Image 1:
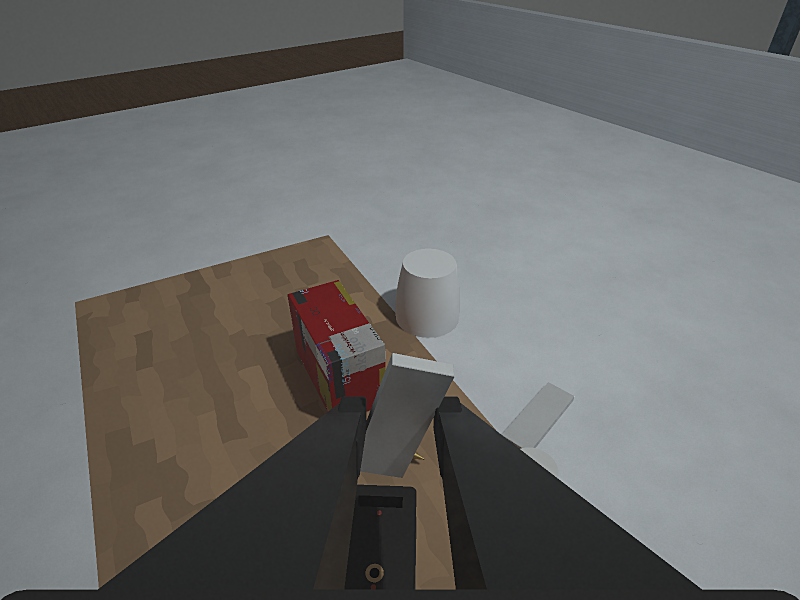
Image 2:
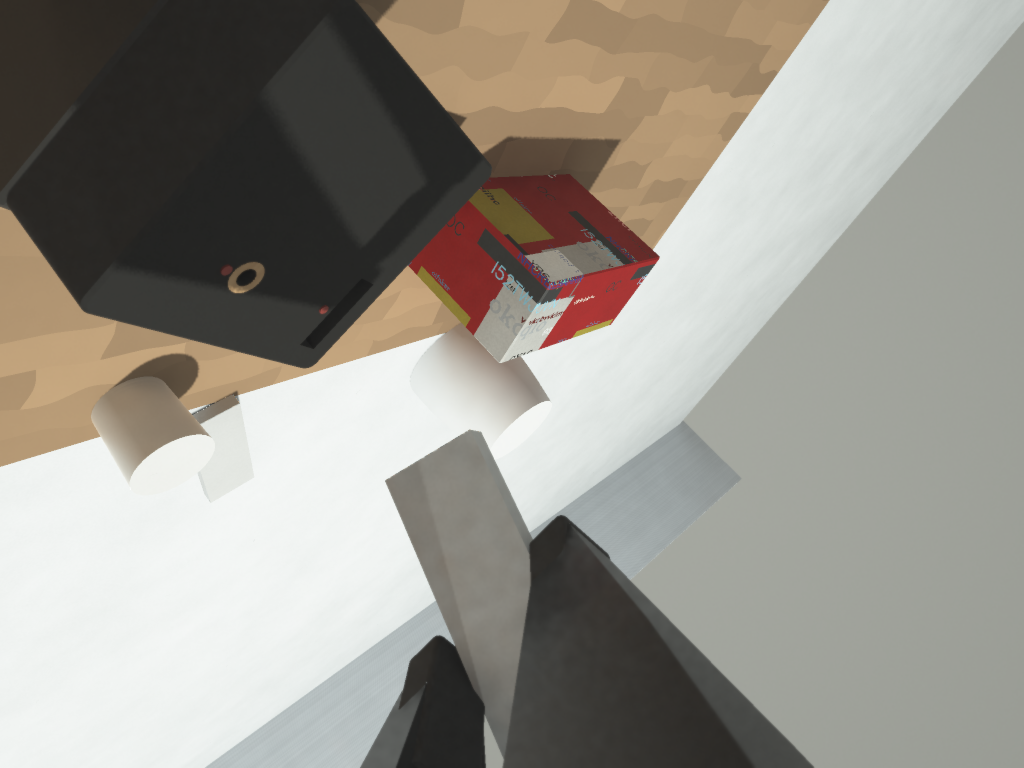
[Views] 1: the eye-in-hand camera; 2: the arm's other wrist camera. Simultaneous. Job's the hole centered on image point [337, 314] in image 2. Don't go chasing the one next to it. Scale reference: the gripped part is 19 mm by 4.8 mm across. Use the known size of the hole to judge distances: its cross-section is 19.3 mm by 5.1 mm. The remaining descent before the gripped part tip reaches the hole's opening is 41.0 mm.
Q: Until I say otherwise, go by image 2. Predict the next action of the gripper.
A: Tilt the gripped part's tail end 15° right and 2° closer to the camera, pivoting on its tip. Roll it 2° clockwise, as seen from its tail end. Shift the gripped part 3.8 mm right and 10.9 mm farther from the camera. Then guide it straight in.
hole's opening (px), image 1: [380, 501]
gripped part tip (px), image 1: [377, 468]
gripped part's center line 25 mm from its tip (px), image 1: [394, 428]
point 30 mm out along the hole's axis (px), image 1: [378, 459]
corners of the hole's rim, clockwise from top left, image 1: [358, 495], [402, 497], [402, 507], [357, 506]
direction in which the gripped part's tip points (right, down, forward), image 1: [-0.26, 0.73, 0.63]
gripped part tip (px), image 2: [432, 455]
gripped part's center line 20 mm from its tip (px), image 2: [478, 557]
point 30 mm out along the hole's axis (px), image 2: [424, 415]
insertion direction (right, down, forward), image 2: [-0.65, -0.70, 0.30]
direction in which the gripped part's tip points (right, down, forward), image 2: [-0.43, -0.86, 0.29]
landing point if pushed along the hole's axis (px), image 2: [303, 304]
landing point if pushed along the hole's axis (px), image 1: [379, 527]

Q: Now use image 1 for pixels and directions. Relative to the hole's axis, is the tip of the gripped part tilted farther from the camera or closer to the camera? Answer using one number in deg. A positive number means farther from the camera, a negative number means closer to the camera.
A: 4
